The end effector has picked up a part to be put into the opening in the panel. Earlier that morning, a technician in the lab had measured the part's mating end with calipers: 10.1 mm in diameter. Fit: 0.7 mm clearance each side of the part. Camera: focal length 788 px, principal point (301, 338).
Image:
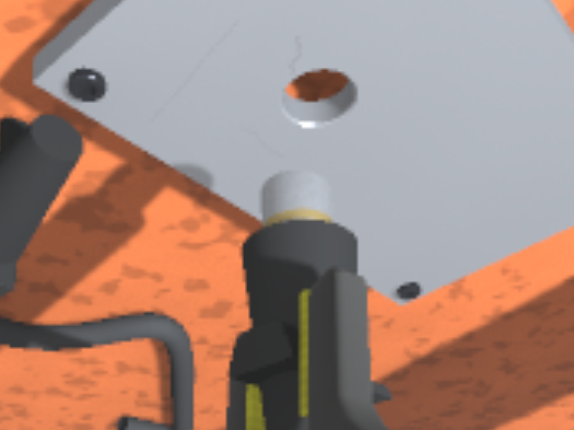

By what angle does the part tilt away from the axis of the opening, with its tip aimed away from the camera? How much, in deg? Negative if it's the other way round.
-5
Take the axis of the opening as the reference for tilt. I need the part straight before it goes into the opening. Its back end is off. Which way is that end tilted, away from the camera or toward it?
Away from the camera.
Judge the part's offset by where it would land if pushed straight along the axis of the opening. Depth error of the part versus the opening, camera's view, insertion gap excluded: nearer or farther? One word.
nearer
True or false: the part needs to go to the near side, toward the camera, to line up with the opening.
False
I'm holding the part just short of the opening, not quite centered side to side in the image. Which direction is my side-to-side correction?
Rightward.
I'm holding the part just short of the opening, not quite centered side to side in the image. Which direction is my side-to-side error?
Leftward.
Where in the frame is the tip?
(295, 189)
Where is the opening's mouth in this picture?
(319, 99)
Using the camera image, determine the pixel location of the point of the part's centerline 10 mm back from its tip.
(299, 250)
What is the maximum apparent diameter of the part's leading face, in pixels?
67 px
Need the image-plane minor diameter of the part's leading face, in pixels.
37 px
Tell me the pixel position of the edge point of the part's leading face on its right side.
(328, 185)
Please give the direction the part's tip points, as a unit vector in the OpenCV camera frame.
[-0.06, -0.93, 0.37]
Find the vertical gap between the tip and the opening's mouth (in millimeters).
18.9 mm
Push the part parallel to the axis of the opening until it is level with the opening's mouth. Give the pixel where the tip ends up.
(282, 92)
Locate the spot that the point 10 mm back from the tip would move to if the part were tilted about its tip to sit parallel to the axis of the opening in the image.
(303, 246)
